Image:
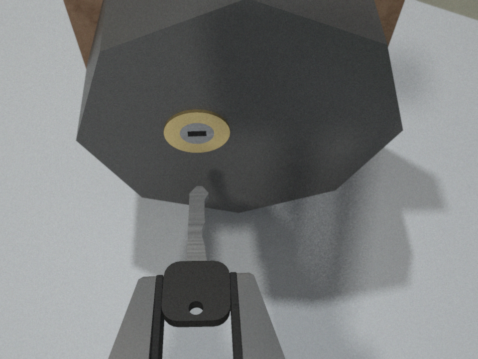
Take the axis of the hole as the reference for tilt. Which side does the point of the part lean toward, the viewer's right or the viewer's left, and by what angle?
The viewer's right, 1.8°

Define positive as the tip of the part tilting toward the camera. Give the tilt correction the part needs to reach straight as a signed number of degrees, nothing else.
10.4
